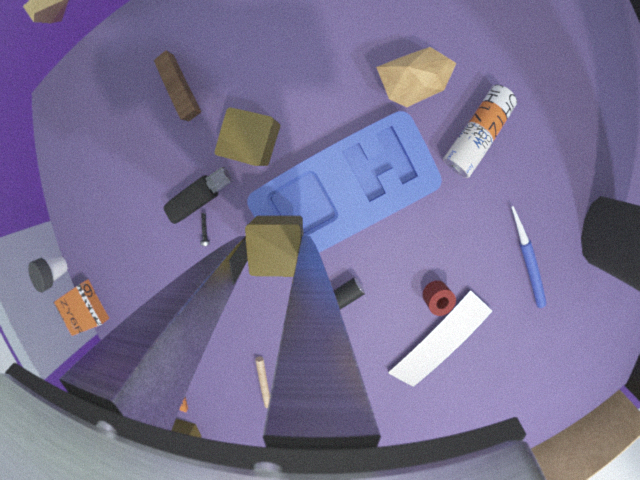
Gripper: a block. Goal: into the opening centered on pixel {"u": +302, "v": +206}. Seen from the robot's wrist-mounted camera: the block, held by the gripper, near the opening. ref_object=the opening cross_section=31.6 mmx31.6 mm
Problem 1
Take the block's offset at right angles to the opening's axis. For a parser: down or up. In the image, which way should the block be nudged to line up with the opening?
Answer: up
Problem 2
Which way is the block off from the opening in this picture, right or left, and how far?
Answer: Left, 14 mm
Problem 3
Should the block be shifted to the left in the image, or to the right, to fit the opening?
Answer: It should be shifted to the right.
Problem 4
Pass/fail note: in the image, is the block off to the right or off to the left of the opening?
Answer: Off to the left
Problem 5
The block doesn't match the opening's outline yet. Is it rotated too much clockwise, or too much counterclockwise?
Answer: It's rotated too much clockwise.
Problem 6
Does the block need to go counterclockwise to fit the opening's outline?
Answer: Yes
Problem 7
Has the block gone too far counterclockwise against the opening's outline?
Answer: No
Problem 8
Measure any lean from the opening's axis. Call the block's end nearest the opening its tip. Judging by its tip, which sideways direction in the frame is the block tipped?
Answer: Left
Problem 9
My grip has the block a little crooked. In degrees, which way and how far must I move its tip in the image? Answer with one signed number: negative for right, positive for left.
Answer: -3°
